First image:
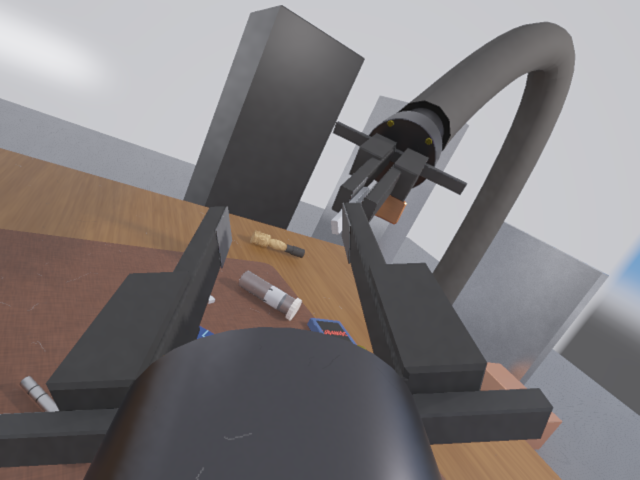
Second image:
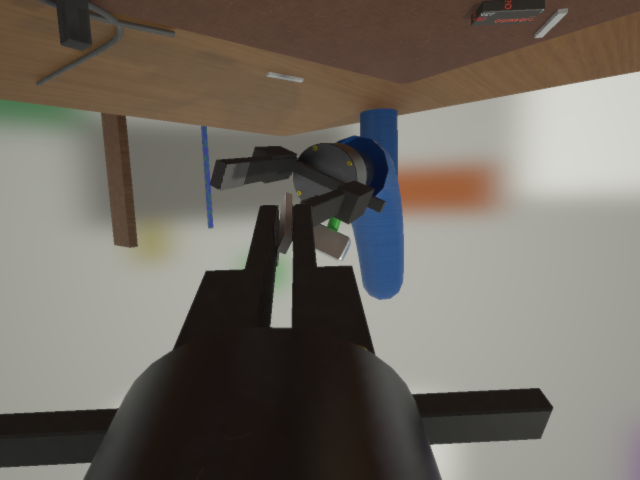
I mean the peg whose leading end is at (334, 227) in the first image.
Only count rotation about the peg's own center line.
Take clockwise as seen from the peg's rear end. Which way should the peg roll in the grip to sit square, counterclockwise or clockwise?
Counterclockwise

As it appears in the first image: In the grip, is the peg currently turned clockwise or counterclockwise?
Counterclockwise
